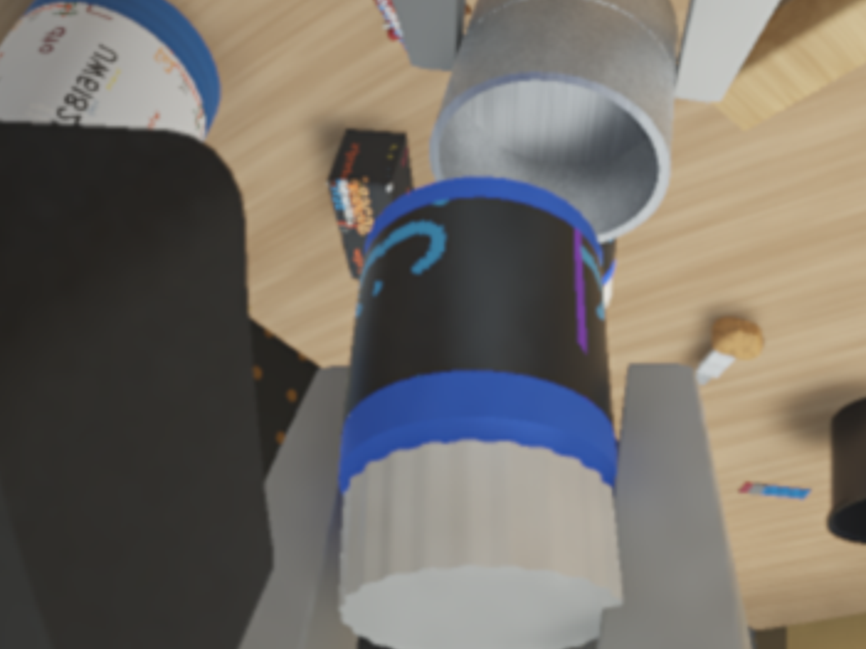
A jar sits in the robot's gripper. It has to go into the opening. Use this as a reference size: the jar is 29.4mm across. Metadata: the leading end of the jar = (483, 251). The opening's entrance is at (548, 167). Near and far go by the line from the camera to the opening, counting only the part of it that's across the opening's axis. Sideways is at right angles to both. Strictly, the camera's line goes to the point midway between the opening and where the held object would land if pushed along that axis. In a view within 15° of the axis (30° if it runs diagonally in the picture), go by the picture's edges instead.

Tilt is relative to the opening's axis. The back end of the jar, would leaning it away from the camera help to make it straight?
Yes

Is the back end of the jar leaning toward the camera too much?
Yes

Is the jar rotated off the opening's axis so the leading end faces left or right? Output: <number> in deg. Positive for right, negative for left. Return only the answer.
-7

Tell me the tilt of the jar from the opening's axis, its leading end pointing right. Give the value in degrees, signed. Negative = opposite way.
-7

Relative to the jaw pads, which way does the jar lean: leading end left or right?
left
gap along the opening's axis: 16.9 mm
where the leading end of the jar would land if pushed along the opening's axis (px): (504, 155)
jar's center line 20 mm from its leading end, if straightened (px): (457, 390)
